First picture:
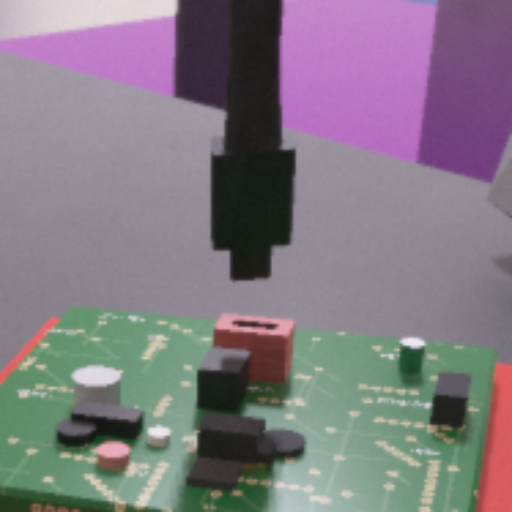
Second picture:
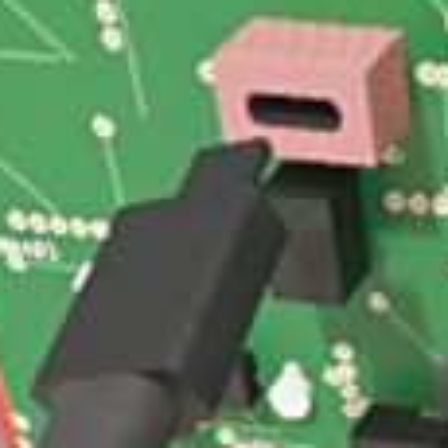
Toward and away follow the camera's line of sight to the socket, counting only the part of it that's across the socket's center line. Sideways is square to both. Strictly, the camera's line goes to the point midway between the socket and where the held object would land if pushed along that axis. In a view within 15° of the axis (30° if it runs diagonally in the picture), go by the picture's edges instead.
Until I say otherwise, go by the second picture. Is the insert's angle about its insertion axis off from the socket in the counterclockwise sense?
Yes.
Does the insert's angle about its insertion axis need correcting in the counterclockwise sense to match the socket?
No.
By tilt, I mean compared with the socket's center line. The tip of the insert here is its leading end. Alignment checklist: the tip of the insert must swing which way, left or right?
right
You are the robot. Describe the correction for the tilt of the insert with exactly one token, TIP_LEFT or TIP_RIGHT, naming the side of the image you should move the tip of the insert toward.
TIP_RIGHT
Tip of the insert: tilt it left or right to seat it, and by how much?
Right by 13.7°
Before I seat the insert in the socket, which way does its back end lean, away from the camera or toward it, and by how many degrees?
Away from the camera, by 11.2 degrees.
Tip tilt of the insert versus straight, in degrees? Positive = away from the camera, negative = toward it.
-11.2°
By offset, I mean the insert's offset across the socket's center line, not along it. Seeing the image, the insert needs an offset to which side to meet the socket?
The right
